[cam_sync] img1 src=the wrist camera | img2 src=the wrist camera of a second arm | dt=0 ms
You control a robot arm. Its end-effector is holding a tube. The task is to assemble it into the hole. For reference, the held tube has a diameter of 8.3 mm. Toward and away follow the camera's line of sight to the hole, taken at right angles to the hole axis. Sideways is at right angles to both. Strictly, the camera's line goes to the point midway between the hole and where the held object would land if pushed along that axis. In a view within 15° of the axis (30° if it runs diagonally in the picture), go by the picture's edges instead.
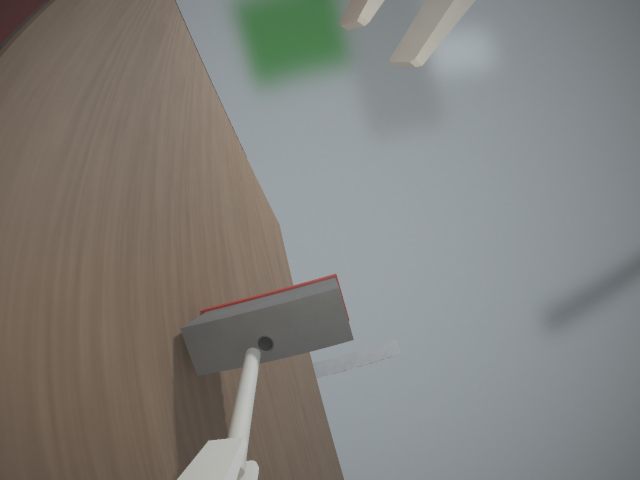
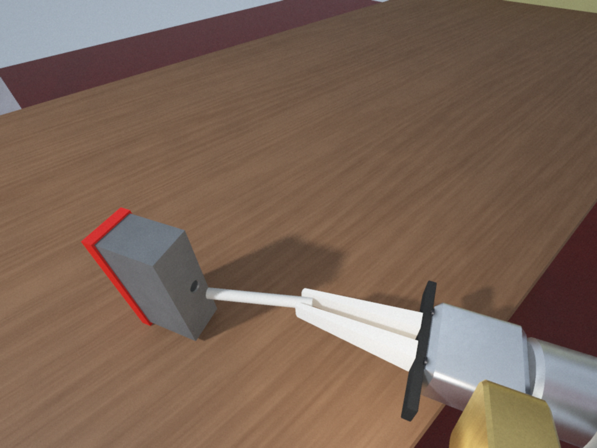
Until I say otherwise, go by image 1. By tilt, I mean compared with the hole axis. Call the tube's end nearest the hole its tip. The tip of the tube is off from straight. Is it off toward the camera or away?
toward

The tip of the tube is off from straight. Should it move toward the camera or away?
away

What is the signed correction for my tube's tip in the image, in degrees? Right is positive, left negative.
10.5°

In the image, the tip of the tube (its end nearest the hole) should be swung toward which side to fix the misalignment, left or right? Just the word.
right

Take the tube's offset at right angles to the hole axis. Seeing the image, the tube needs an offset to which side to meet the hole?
The right

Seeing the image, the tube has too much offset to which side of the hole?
The left

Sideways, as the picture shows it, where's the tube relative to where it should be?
Too far left

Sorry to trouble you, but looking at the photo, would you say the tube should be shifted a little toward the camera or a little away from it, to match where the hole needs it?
toward
